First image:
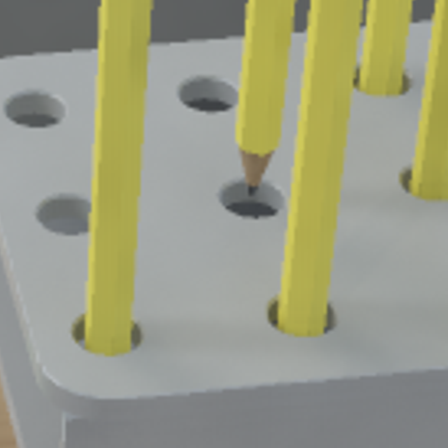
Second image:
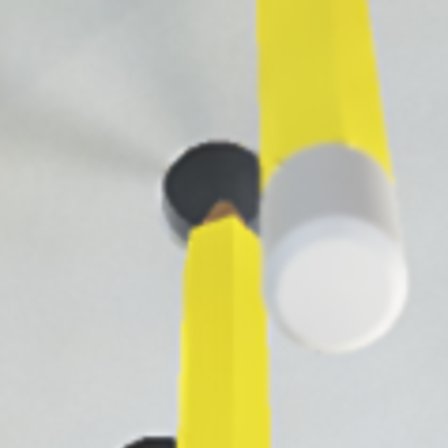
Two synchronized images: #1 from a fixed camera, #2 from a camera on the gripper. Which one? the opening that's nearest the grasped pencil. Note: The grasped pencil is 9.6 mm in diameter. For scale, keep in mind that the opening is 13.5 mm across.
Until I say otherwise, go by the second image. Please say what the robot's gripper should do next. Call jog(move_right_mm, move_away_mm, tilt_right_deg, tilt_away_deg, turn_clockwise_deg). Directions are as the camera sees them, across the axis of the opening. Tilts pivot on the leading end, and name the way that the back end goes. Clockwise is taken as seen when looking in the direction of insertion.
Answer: jog(-0.7, 0.6, 0, 1, 0)
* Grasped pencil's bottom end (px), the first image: (251, 194)
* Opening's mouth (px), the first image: (253, 197)
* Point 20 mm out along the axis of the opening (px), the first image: (260, 120)
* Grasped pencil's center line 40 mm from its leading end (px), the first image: (267, 38)
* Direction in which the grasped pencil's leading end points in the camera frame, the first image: [0.02, 0.80, 0.60]
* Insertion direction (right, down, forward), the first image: [0.02, 0.80, 0.60]
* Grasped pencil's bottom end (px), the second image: (224, 200)
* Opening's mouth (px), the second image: (218, 200)
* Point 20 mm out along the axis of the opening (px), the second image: (218, 284)
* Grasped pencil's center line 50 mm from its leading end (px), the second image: (223, 431)
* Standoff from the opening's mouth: 1 mm
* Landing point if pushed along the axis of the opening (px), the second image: (224, 195)
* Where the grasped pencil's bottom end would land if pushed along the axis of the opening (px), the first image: (251, 199)
